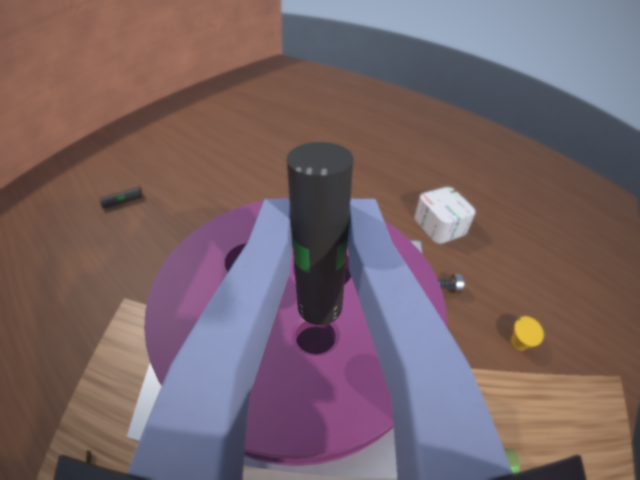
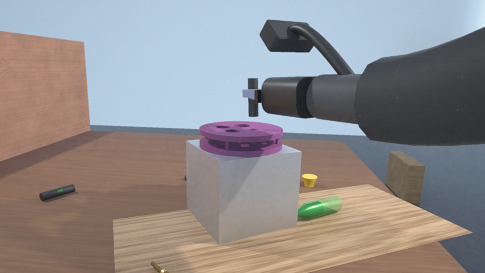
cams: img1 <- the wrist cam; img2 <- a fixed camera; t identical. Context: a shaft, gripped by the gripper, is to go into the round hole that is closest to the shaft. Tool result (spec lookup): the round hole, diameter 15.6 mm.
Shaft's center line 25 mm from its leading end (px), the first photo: [320, 254]

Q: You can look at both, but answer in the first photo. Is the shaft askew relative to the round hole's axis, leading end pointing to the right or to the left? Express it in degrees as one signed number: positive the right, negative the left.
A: 2

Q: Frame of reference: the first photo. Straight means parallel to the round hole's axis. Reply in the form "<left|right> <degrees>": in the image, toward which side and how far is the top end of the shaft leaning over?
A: left 2
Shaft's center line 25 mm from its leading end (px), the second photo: [253, 99]
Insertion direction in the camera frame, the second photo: [-0.02, 0.98, 0.21]
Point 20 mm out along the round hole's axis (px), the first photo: [316, 305]

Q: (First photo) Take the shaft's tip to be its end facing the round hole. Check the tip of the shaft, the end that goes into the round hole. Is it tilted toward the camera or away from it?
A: Toward the camera

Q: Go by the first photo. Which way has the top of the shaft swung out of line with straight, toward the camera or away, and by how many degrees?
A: Away from the camera, 3°
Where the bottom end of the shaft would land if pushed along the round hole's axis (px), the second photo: [253, 129]
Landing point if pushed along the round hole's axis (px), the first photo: [318, 334]
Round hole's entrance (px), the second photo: [252, 129]
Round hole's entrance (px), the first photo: [315, 334]
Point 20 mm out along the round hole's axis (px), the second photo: [252, 116]
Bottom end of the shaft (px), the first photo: [320, 306]
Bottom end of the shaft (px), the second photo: [253, 116]
